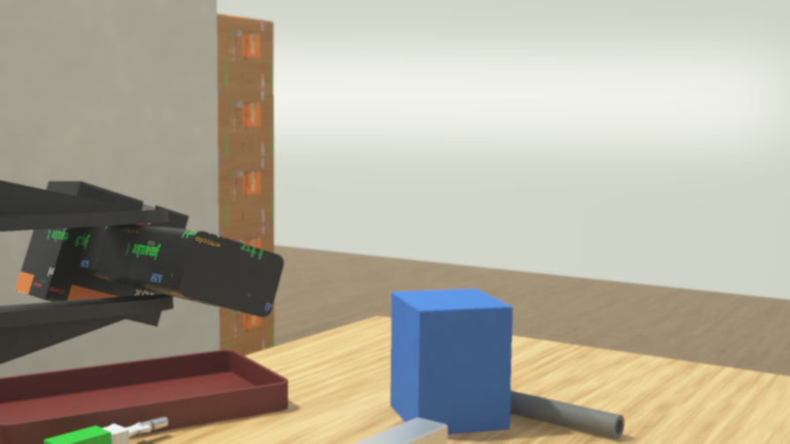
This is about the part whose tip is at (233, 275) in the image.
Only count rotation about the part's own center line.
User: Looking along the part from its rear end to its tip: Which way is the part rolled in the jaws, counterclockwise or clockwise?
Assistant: counterclockwise
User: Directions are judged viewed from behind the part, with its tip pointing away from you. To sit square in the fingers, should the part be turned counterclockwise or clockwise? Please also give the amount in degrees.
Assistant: clockwise, 20°
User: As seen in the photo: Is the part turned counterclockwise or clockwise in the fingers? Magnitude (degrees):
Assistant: clockwise, 20°
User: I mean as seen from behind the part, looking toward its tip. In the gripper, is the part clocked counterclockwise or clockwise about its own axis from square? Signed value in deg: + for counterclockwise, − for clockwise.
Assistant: +20
